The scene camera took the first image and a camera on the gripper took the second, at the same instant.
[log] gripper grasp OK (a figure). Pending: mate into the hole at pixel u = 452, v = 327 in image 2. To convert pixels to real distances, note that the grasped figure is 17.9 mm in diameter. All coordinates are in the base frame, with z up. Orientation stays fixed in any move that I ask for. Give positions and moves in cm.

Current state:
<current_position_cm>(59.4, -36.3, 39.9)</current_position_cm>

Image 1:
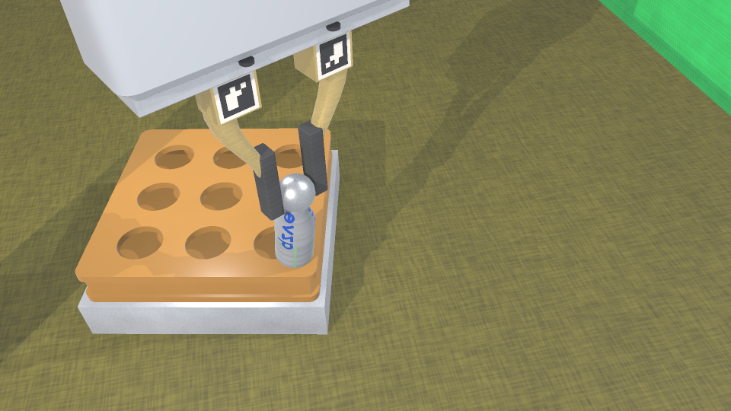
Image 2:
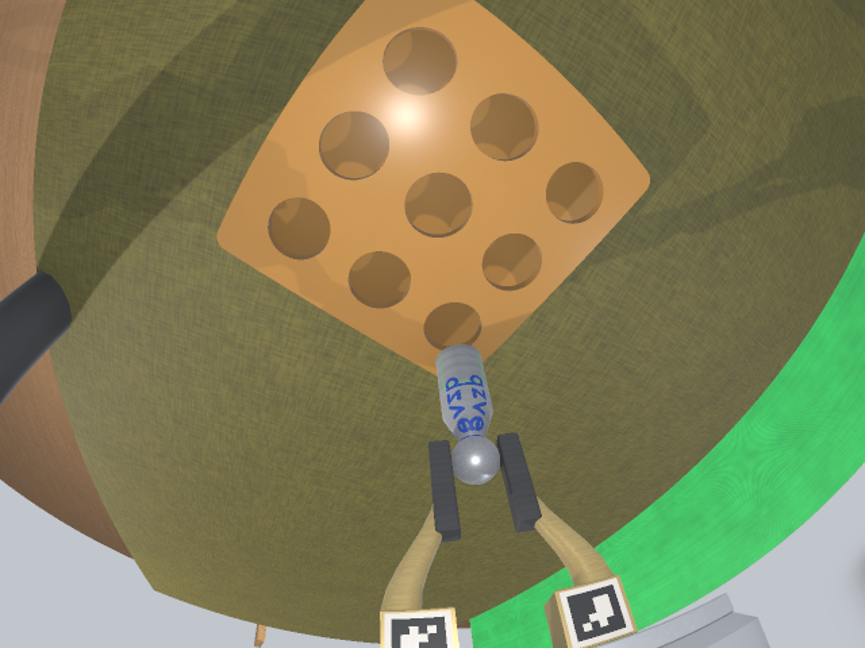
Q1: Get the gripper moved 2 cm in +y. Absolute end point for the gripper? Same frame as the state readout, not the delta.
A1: (59.4, -34.3, 39.9)
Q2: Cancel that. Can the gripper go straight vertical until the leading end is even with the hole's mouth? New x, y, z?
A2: (59.4, -36.3, 39.7)
